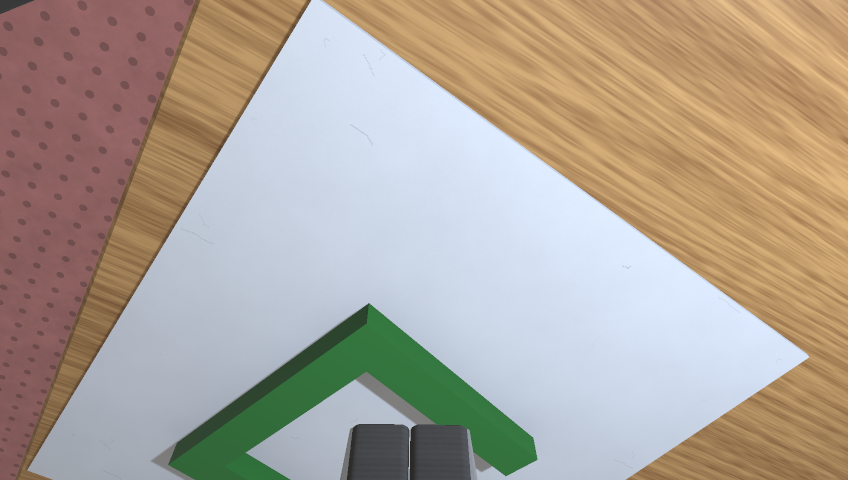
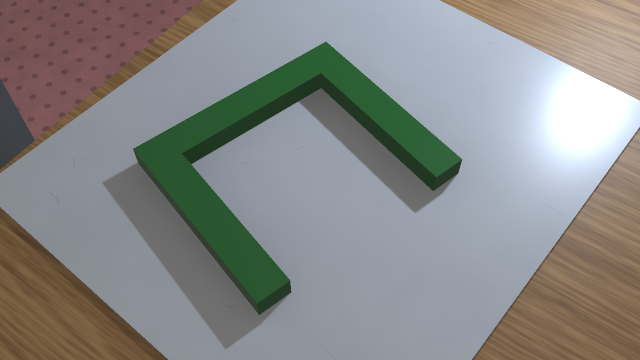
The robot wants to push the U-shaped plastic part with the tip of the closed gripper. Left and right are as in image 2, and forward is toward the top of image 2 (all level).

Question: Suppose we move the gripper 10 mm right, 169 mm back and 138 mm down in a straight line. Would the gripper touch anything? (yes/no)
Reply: yes
